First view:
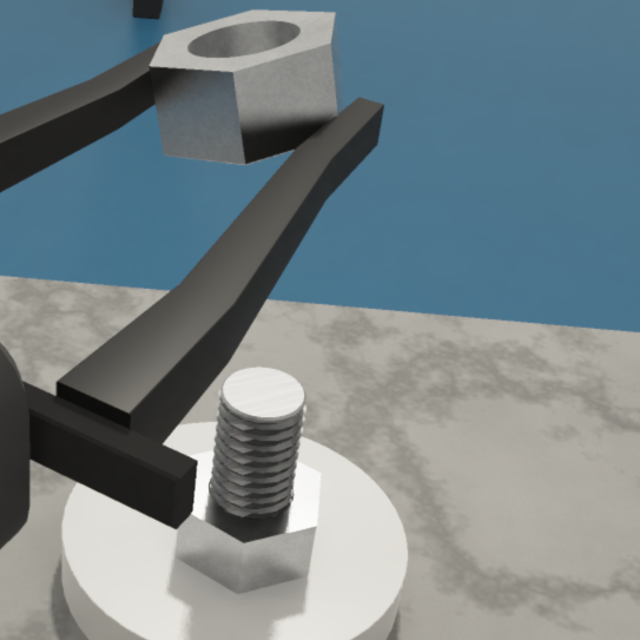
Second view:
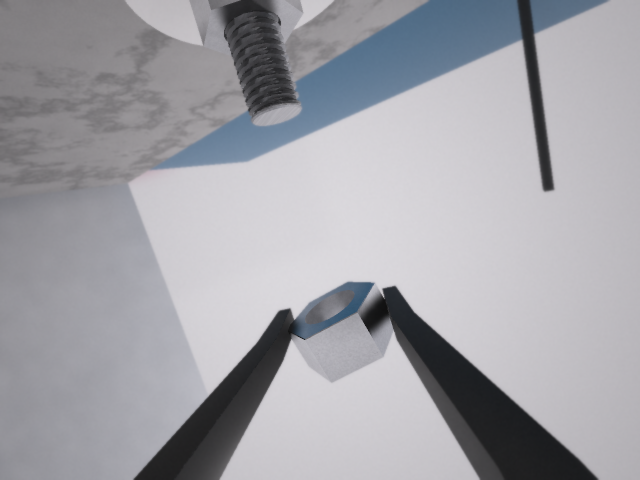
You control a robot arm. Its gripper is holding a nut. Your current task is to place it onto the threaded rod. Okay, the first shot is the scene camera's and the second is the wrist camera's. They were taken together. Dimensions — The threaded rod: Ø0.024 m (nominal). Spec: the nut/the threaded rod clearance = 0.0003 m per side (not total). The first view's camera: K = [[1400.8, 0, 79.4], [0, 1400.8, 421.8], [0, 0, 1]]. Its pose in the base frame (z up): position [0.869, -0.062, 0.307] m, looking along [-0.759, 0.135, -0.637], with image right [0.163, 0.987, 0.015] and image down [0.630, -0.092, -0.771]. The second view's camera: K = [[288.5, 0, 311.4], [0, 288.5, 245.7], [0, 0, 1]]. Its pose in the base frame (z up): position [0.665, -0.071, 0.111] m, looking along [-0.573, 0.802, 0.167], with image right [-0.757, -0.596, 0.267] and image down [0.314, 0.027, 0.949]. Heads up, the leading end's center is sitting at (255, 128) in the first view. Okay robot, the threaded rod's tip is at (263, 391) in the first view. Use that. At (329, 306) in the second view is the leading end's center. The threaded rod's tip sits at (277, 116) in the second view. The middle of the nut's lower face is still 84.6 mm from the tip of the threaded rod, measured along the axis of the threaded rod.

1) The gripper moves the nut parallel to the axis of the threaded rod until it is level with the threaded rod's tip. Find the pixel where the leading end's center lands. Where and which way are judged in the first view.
(224, 420)

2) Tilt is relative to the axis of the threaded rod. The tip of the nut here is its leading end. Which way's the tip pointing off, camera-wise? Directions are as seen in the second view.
Away from the camera.

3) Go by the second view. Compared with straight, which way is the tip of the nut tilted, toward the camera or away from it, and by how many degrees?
Away from the camera, 2°

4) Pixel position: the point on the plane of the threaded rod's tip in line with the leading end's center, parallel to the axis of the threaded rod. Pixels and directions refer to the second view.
(272, 105)

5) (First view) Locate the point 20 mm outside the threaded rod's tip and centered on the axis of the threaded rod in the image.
(271, 331)

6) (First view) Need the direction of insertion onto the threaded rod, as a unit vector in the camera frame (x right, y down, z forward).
[-0.02, 0.77, 0.64]

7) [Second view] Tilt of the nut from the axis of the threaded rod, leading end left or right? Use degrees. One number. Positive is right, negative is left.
-15

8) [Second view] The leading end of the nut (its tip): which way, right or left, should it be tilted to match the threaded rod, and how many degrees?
Right, 15°

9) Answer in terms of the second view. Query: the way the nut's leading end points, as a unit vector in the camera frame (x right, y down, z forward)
[-0.50, -0.85, -0.13]

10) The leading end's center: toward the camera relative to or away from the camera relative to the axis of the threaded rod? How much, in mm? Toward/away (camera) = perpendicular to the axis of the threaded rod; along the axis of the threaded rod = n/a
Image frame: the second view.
toward, 17 mm

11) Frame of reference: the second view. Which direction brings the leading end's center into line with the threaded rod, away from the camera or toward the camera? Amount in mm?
away, 17 mm

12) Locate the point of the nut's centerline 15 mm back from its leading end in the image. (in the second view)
(346, 334)

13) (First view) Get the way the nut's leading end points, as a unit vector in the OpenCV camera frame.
[0.19, 0.85, 0.50]

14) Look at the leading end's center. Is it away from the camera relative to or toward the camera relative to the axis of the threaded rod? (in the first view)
toward

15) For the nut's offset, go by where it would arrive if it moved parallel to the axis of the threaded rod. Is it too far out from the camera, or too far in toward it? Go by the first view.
Too far in toward the camera, 14 mm.
